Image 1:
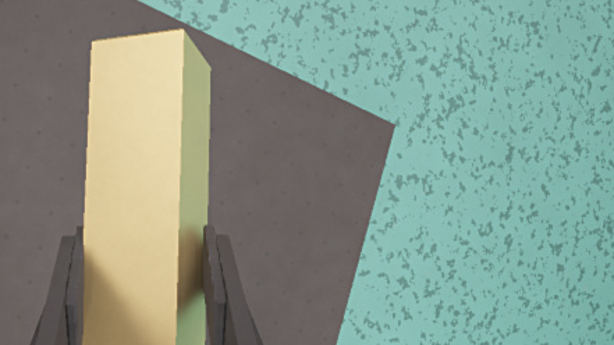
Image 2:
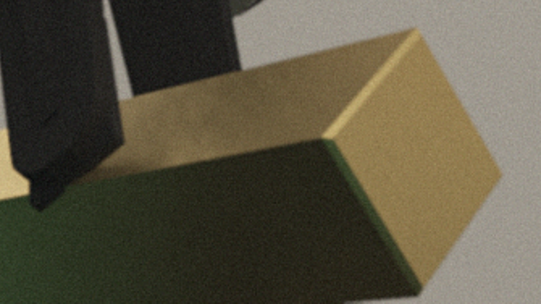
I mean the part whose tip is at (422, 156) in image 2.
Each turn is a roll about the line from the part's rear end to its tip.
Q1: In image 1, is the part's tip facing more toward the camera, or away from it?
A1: away

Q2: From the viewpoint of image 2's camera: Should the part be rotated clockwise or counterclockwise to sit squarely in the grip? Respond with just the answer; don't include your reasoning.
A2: counterclockwise
